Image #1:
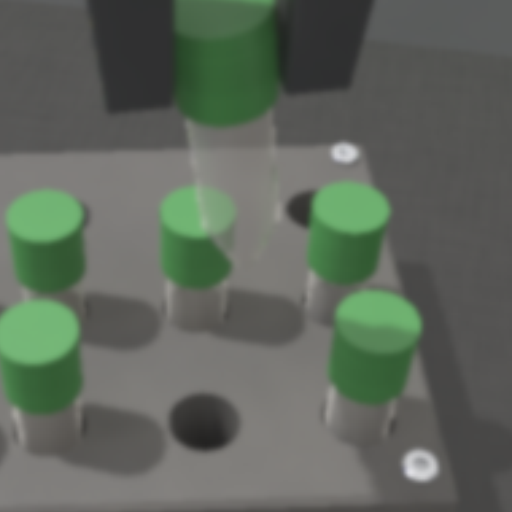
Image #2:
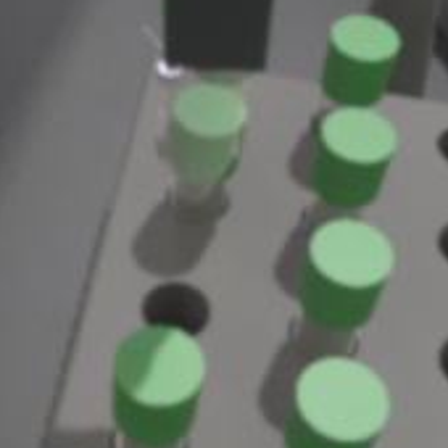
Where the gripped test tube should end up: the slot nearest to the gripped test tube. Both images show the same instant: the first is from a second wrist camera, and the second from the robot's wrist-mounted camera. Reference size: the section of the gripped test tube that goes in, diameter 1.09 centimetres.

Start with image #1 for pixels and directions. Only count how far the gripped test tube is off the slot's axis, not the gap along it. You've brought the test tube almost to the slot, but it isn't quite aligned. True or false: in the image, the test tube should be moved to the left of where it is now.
True
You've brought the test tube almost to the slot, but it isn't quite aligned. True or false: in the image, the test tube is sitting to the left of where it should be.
False
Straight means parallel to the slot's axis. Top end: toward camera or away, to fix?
away
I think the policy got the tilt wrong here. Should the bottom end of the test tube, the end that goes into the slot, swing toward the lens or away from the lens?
toward
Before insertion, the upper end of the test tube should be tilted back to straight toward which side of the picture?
Right
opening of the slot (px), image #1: (204, 421)
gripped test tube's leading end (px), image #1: (245, 263)
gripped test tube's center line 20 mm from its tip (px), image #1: (234, 161)
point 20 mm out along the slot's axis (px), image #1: (206, 346)
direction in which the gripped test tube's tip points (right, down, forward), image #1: [0.13, 0.67, 0.73]
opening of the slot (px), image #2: (176, 310)
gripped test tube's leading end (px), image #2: (192, 196)
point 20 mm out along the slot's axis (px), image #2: (184, 241)
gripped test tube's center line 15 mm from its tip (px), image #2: (201, 116)
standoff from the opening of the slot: 37.7 mm
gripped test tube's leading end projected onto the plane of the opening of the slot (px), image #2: (174, 335)
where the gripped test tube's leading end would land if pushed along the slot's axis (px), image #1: (234, 417)
